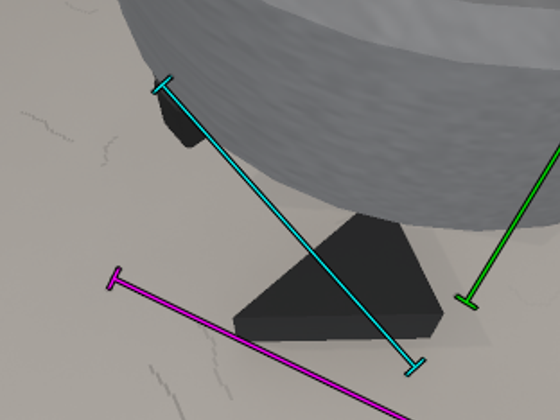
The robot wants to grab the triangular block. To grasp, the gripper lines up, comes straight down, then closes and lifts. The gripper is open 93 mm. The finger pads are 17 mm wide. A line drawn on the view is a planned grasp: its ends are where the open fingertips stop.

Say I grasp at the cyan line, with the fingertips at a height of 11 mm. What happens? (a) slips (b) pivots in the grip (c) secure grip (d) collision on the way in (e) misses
c
